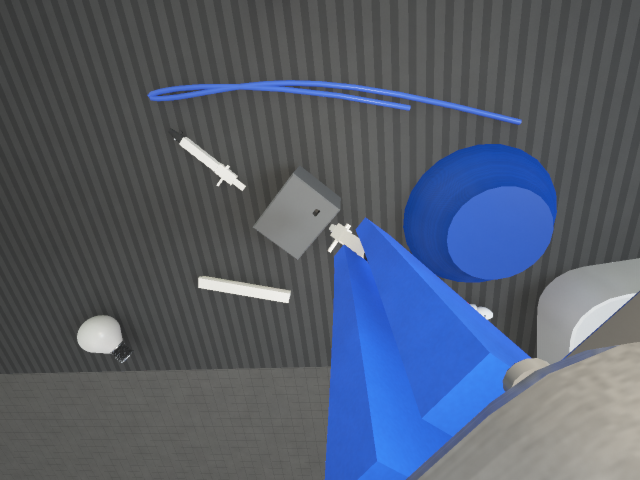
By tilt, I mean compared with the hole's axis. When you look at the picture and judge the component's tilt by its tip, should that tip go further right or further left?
The tip should go further right.

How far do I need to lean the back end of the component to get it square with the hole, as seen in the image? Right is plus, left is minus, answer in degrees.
-17.2°

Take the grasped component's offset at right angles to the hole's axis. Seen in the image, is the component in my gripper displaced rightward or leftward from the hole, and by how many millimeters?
Rightward, 11.3 mm

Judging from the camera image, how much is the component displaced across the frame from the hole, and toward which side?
11.3 mm toward the right

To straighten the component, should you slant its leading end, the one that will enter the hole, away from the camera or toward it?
toward

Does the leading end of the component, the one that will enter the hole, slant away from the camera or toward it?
away
